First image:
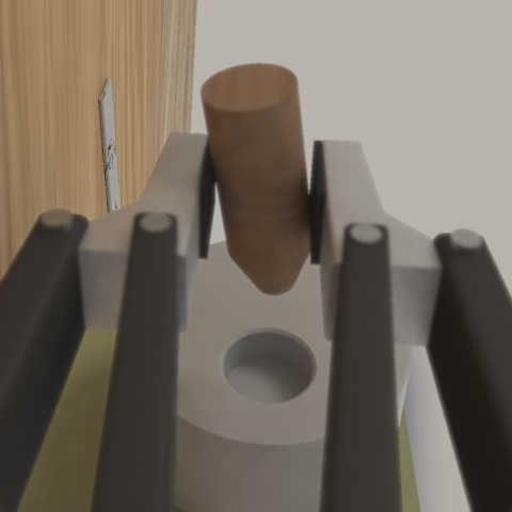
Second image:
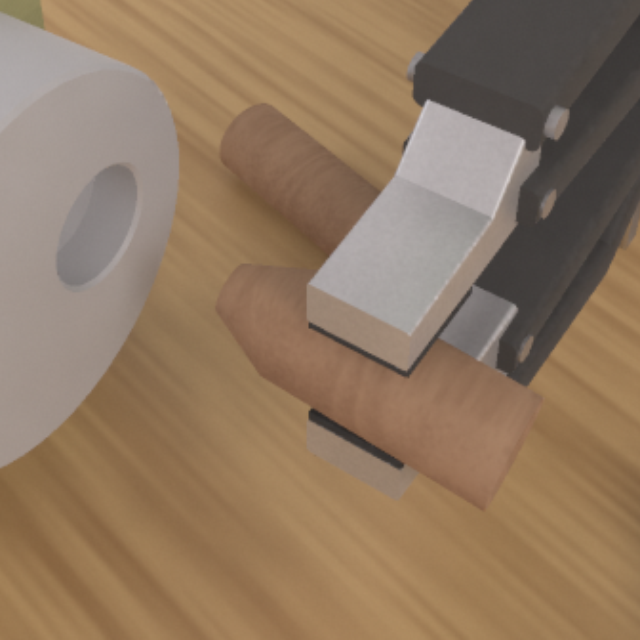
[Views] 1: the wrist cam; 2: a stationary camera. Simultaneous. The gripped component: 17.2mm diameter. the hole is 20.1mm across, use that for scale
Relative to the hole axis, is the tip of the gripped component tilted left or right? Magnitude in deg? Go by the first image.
9 degrees right
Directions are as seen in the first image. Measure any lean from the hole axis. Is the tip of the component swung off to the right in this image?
Yes.
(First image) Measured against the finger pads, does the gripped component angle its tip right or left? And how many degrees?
9 degrees right
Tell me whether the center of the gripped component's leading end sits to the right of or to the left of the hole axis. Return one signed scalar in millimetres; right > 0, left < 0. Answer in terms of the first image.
0
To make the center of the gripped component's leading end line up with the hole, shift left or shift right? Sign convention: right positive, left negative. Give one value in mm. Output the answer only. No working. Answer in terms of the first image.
0
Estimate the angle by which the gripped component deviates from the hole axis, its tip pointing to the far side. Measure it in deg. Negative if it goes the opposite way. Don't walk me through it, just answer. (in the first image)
+1
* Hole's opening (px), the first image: (268, 363)
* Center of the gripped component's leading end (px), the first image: (275, 281)
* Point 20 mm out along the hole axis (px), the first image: (272, 296)
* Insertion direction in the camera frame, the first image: [-0.03, 0.87, 0.49]
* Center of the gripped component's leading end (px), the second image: (230, 288)
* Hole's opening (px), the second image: (101, 227)
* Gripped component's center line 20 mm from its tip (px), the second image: (348, 357)
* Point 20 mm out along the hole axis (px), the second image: (207, 279)
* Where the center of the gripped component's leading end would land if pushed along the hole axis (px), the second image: (100, 225)
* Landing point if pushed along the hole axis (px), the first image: (270, 363)
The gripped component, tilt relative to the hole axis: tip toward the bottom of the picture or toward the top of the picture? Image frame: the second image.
Up
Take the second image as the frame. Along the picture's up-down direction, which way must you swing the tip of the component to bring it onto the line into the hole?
Downward
